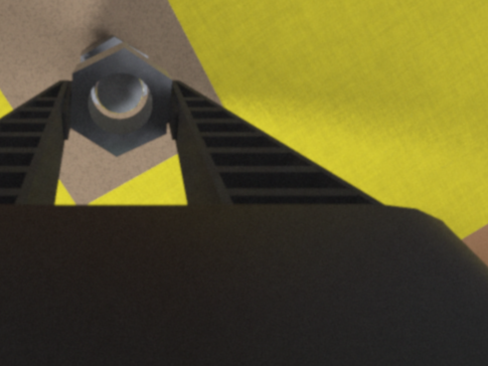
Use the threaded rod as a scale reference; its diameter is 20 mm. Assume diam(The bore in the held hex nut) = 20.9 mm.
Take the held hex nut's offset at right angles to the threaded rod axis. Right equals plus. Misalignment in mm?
-0.8 mm

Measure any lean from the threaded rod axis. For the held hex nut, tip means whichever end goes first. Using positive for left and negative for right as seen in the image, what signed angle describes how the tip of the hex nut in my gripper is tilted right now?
-3.9°

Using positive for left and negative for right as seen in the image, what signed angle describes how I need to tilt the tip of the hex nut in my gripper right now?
3.9°

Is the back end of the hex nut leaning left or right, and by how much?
Left, 3.9°

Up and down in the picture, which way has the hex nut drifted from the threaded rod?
Up

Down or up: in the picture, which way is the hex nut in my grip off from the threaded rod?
up

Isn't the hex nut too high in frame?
Yes
